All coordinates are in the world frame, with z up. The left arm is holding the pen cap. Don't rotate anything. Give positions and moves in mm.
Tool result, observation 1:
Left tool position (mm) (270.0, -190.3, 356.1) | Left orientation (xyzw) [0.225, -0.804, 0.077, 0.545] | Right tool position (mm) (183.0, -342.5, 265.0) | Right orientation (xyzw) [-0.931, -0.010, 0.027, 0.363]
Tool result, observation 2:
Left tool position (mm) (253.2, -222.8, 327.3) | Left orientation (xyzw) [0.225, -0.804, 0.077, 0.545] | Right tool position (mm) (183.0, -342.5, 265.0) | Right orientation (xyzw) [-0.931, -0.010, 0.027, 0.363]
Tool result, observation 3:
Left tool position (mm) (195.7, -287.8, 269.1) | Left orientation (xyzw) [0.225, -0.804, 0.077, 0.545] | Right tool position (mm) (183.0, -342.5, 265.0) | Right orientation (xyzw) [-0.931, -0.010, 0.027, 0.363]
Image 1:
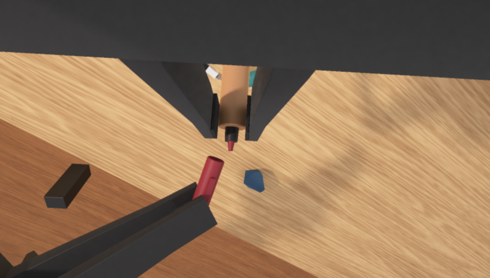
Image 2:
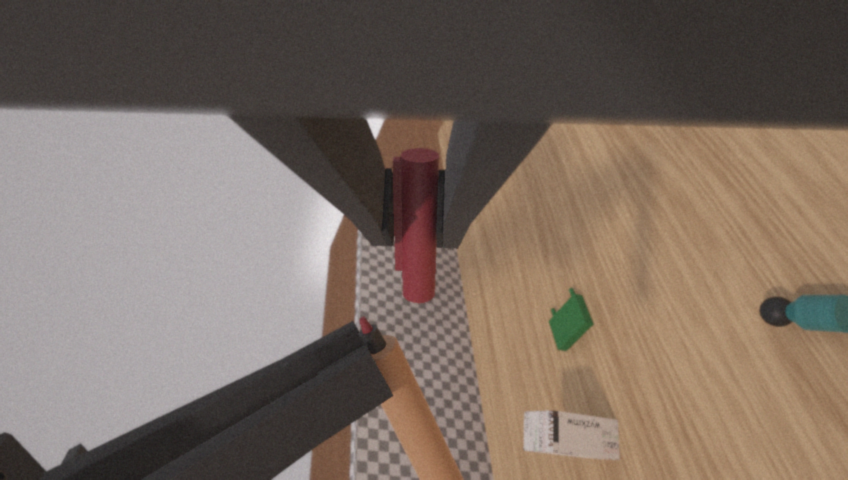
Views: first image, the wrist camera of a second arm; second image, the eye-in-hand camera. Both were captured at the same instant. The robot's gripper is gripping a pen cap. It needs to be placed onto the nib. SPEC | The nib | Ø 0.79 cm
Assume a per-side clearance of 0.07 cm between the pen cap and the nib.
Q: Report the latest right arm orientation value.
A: [-0.931, -0.010, 0.027, 0.363]
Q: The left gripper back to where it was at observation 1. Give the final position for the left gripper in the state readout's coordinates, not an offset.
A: (270.0, -190.3, 356.1)
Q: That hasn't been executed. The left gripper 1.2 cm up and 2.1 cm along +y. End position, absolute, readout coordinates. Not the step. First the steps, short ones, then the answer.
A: Now at (195.7, -287.8, 269.1)
Move by (0.0, 21.0, 12.0)
x: 195.7 + 0.0 = 195.7
y: -287.8 + 21.0 = -266.8
z: 269.1 + 12.0 = 281.1
So: (195.7, -266.8, 281.1)
